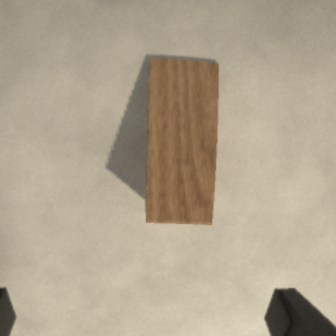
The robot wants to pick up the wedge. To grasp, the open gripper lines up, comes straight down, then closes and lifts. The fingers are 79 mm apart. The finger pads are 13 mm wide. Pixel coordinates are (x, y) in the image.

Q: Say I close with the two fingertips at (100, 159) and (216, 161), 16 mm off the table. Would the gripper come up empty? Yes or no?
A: No
